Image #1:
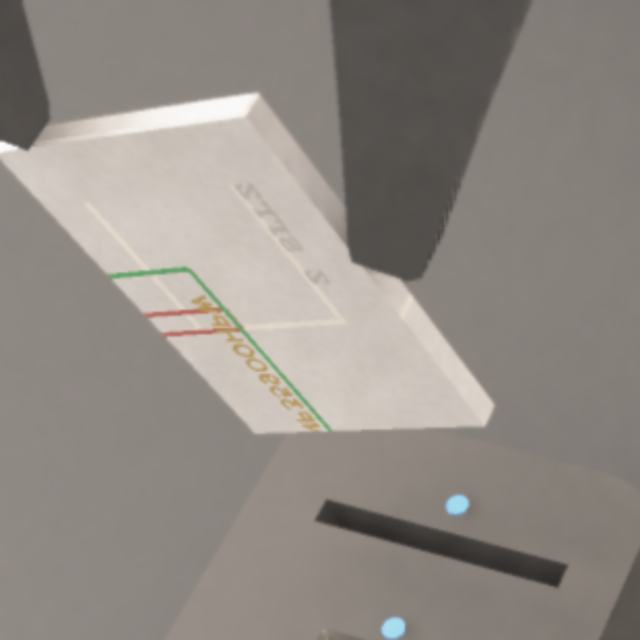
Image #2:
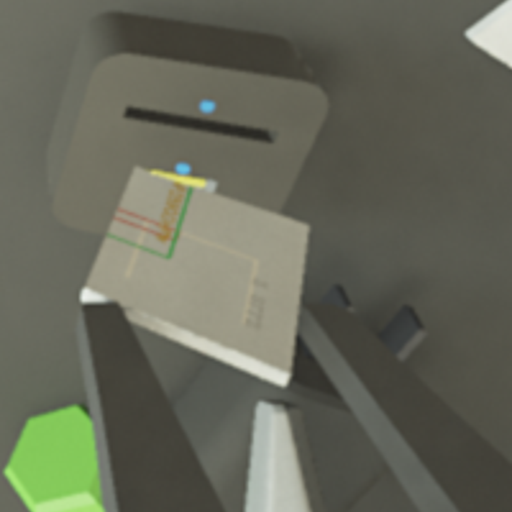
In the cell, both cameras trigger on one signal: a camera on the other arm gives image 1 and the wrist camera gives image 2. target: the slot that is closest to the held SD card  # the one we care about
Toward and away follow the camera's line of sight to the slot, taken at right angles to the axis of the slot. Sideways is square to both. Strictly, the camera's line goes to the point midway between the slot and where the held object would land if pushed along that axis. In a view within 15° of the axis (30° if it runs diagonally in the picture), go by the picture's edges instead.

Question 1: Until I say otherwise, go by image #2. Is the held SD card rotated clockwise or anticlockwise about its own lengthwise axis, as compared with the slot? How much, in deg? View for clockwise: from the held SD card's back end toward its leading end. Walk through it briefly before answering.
Across its leading end, its midline runs from (134, 171) to (306, 230)
Matched to the slot, that would run from (135, 168) to (305, 233)
So it's rolled about 3° anticlockwise
So: 3° anticlockwise

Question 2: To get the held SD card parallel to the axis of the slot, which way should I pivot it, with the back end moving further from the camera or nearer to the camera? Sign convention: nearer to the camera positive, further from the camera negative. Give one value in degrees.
-11

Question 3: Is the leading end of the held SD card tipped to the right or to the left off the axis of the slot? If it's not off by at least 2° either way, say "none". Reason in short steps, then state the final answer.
Leading end at (216, 199)
30 mm back along its center line: (182, 325)
If it were straight, that would be at (275, 356)
The difference has a component of 77.9 px to the left
At about 8.66 px/mm, that's 77.9 / 8.66 = 9.0 mm
Its back end leans asin(9.0 / 30) = 17° that way, so its leading end points to the right
So: right

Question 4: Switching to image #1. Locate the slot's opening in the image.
(439, 542)

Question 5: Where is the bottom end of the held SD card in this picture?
(372, 421)

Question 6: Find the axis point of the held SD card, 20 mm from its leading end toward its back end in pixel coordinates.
(225, 247)

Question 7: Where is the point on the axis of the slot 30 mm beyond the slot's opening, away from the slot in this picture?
(359, 331)

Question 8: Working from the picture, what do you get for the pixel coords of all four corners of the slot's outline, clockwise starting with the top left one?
(326, 498), (568, 564), (558, 588), (313, 521)

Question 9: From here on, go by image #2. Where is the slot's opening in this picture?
(199, 124)

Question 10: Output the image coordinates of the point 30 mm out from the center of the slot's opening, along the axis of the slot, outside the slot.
(247, 246)

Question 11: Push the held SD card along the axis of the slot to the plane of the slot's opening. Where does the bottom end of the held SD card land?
(189, 127)

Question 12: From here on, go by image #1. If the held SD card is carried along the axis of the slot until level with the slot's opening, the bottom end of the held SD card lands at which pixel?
(422, 546)

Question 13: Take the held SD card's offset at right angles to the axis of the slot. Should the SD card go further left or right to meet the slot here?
right

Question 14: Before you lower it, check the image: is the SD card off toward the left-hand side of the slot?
Yes
